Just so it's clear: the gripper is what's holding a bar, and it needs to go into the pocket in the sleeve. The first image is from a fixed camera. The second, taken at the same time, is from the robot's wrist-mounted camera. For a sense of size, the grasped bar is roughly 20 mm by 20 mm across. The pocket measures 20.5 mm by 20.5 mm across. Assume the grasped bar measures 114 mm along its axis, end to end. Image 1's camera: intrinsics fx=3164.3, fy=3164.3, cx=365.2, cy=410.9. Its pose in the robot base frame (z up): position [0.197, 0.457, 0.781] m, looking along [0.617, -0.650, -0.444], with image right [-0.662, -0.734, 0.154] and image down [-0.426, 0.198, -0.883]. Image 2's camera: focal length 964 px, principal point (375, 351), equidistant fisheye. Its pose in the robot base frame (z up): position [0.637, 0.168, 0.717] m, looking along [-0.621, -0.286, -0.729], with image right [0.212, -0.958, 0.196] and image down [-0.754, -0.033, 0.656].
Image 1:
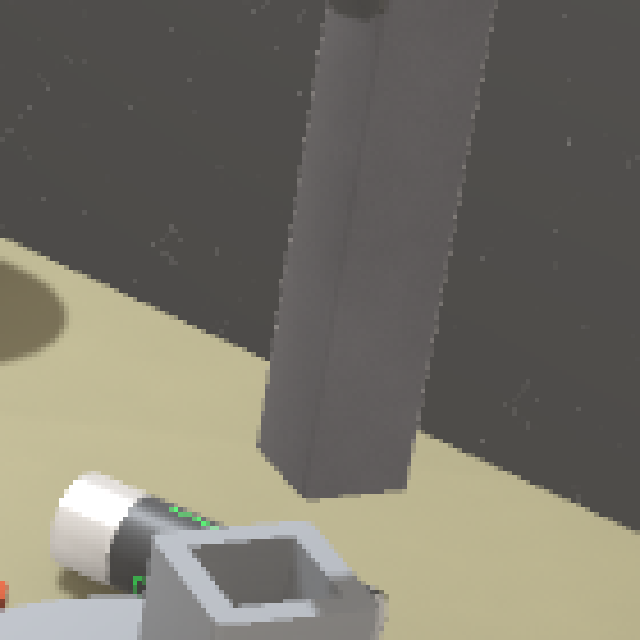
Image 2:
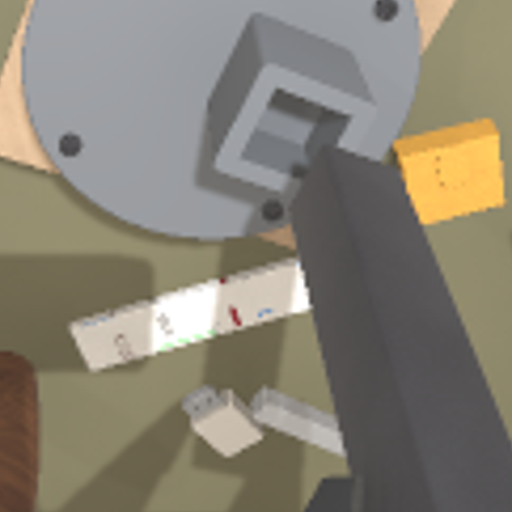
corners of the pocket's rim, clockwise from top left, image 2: (275, 87), (352, 117), (314, 184), (239, 158)
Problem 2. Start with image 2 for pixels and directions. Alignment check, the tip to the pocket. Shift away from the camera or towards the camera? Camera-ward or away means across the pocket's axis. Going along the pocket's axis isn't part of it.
towards
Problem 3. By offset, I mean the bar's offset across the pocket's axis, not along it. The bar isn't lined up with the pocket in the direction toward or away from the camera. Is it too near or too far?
Too far
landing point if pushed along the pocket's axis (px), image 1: (314, 565)
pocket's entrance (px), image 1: (264, 571)
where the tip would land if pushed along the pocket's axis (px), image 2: (330, 149)
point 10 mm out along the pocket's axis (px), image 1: (273, 520)
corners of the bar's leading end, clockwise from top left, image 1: (253, 444), (356, 434), (409, 489), (304, 500)
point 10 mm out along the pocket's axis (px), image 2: (301, 157)
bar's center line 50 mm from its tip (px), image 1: (377, 197)
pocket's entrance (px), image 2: (295, 137)
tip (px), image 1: (331, 466)
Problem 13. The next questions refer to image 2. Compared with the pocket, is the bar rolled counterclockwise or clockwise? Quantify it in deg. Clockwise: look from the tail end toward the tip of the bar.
counterclockwise, 1.6 deg
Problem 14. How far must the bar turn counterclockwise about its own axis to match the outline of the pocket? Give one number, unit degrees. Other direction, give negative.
-1.6
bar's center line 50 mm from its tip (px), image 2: (389, 332)
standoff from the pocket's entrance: 19.5 mm
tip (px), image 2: (343, 191)
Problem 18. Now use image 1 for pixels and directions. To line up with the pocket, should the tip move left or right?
left
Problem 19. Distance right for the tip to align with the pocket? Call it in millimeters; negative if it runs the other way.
-8.2
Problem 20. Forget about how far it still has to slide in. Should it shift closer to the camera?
Yes
